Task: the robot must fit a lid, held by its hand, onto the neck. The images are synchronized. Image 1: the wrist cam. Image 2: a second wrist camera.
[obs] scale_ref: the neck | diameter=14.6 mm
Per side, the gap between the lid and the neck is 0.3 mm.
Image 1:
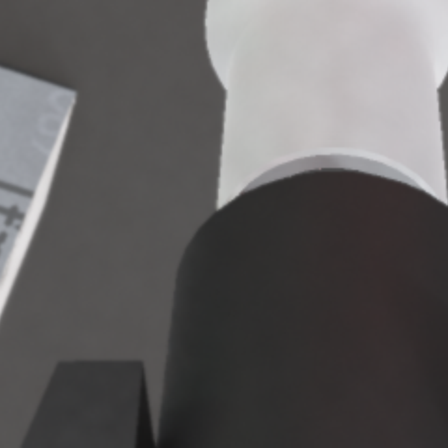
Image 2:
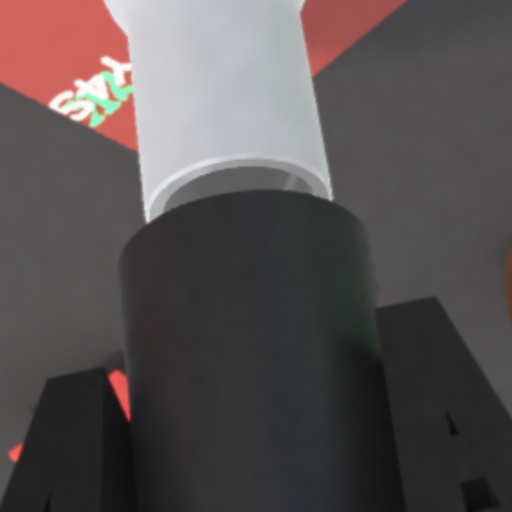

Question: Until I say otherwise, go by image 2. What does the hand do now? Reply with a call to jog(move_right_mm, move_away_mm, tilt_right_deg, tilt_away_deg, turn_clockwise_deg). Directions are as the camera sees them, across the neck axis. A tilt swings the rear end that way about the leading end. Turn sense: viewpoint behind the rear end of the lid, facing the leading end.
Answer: jog(0.2, 0.2, 0, 0, 0)

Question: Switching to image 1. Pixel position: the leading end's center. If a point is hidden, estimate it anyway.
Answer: [336, 295]

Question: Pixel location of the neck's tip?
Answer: [332, 245]

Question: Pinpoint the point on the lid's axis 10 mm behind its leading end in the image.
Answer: [336, 423]

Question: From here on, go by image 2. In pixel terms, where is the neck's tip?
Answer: [239, 209]

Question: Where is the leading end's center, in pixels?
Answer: [243, 257]

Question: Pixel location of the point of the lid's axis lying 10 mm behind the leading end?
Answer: [260, 378]

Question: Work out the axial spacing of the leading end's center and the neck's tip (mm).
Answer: 4 mm

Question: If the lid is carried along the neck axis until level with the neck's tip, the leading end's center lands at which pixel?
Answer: [236, 209]

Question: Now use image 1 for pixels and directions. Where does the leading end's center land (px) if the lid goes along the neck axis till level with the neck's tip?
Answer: [335, 247]
